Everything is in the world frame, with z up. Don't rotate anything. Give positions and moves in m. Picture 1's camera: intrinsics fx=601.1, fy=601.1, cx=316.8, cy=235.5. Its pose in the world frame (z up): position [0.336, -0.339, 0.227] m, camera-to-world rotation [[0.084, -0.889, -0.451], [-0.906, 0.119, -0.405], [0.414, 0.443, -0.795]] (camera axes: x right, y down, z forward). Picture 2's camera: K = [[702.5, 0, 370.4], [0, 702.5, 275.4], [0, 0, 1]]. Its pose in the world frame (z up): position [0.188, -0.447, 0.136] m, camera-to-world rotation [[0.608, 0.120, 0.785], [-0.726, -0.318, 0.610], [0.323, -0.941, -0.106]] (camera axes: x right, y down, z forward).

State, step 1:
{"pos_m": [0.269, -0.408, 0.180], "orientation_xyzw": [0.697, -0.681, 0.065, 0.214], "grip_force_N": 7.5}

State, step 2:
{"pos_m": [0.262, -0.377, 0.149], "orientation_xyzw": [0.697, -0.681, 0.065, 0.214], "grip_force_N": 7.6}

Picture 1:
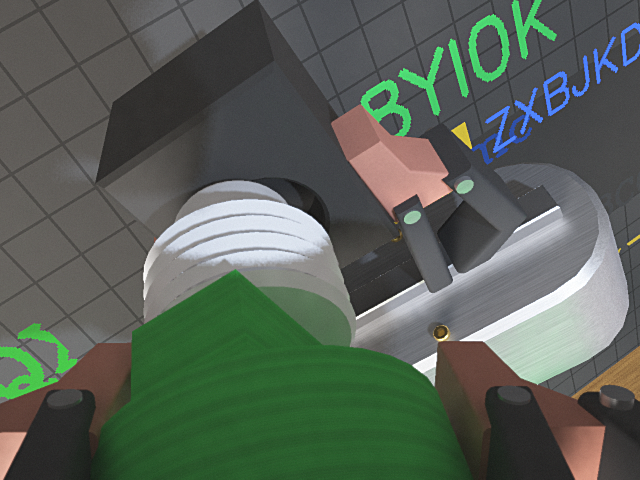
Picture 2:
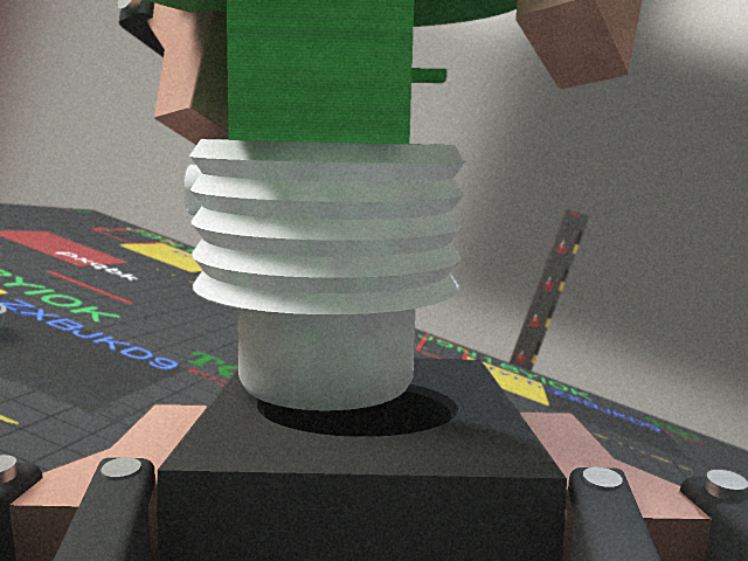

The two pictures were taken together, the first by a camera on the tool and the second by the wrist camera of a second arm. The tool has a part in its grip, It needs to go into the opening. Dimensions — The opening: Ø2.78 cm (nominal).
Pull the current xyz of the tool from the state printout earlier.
[0.262, -0.377, 0.149]
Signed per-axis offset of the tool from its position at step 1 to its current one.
[-0.007, 0.031, -0.031]
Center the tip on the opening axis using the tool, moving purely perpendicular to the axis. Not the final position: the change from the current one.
[-0.003, -0.008, 0.002]
